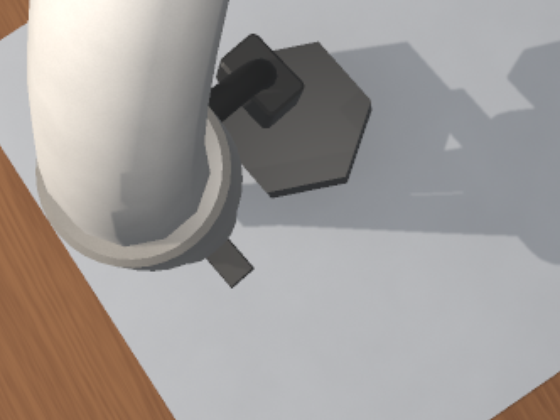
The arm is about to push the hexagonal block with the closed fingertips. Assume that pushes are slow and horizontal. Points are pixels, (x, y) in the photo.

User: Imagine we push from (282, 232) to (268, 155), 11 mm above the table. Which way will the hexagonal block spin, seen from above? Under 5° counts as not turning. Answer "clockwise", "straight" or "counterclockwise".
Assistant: clockwise

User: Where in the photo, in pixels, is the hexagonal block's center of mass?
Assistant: (294, 121)

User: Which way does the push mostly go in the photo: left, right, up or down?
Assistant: up
